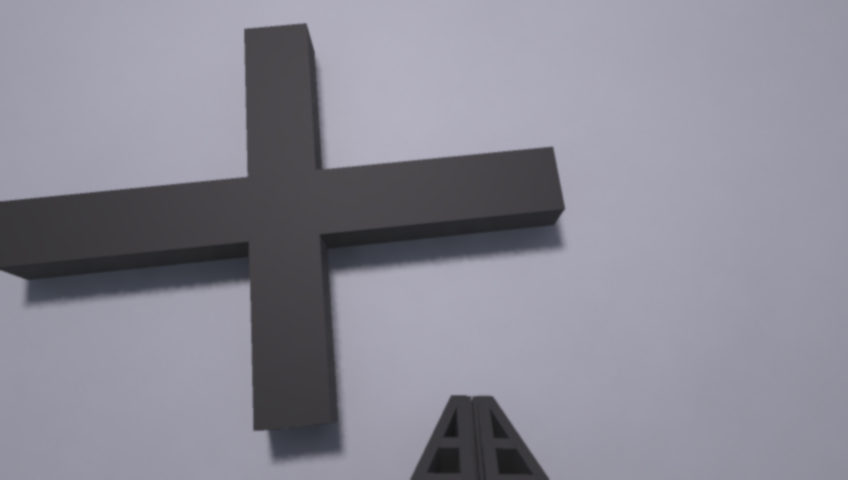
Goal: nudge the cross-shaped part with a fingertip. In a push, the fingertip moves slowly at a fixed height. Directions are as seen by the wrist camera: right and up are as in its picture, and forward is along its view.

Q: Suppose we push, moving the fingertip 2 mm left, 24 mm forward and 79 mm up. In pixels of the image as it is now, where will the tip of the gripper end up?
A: (456, 67)

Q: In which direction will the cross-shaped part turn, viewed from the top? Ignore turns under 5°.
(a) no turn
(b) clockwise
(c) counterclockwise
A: c
